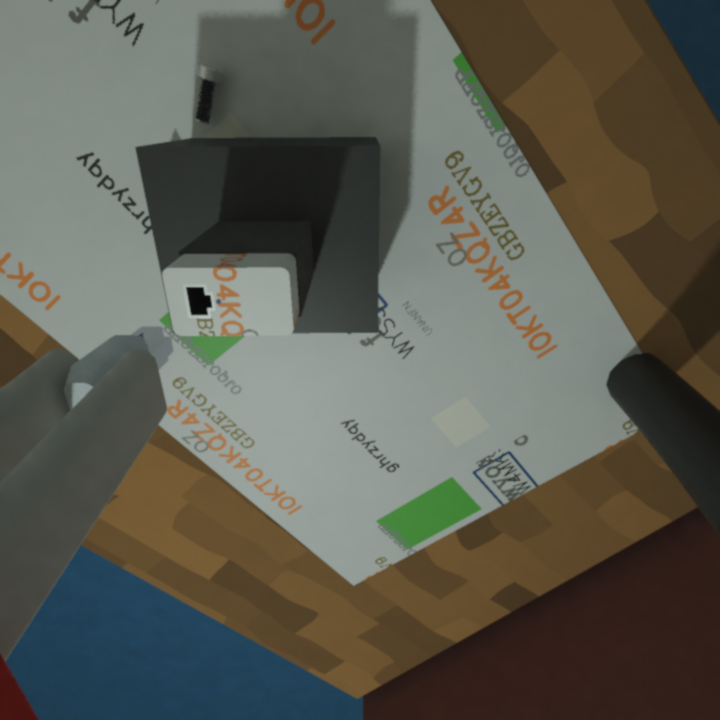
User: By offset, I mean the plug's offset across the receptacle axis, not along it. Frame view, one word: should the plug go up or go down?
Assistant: down
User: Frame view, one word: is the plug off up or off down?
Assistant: up
